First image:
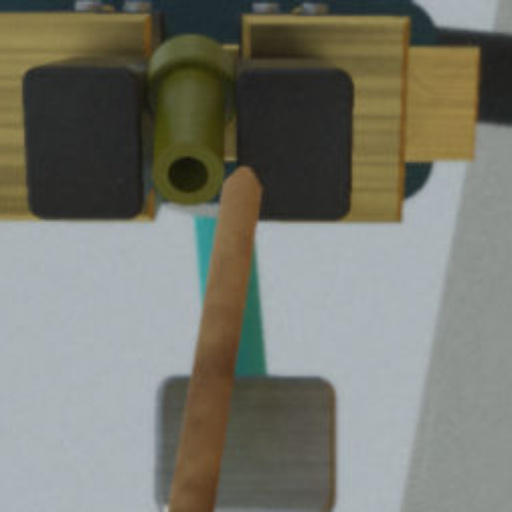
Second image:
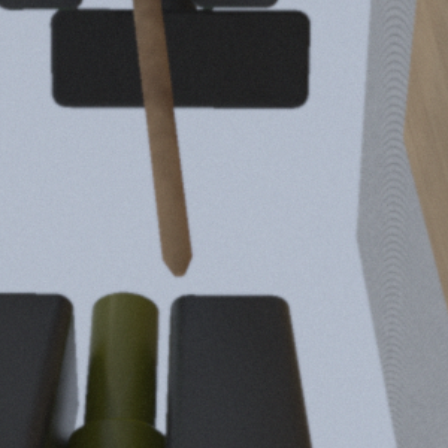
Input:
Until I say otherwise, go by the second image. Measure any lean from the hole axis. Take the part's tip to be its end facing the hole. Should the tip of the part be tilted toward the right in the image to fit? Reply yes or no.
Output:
no

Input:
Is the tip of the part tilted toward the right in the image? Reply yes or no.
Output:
yes

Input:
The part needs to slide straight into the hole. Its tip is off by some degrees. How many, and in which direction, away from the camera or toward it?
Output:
15 degrees, away from the camera.

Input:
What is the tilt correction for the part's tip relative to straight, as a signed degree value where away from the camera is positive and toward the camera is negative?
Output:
-15°

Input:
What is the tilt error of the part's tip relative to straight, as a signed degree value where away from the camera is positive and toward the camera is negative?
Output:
+15°

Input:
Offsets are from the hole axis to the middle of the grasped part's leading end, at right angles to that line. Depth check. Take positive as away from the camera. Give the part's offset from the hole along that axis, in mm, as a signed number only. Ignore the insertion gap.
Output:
+6.5

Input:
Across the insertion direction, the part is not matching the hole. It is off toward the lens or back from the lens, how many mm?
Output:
Back from the lens, 6.5 mm.

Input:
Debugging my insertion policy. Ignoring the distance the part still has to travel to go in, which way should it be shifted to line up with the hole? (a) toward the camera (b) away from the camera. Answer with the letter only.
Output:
a

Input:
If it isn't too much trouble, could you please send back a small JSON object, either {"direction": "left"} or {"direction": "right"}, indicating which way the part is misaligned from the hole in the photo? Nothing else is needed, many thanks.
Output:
{"direction": "right"}

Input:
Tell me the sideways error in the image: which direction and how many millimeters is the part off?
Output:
Right, 6.6 mm
